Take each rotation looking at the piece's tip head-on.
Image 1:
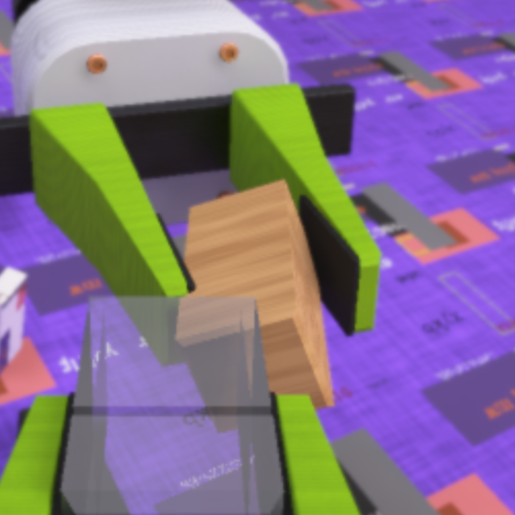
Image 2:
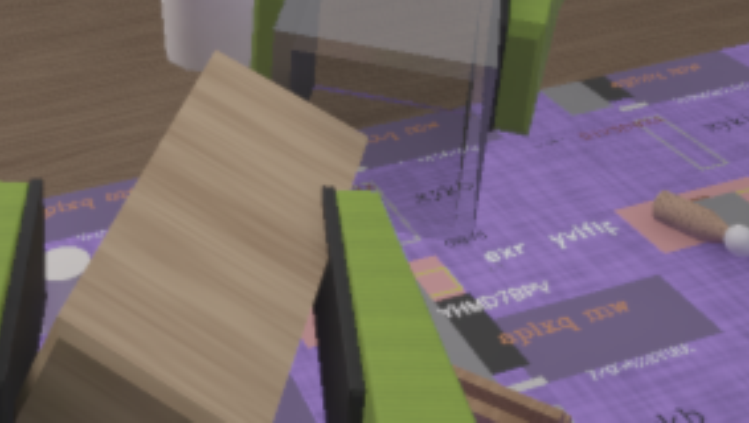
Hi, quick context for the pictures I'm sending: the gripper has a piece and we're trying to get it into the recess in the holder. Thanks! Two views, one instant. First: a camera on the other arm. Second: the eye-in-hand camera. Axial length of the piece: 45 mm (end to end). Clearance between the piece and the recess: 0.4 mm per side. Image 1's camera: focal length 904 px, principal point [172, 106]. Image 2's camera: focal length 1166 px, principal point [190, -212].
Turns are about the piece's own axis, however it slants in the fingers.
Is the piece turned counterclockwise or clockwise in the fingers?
Counterclockwise
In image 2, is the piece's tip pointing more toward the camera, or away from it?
Away
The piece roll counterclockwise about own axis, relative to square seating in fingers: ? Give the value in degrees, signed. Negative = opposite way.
21
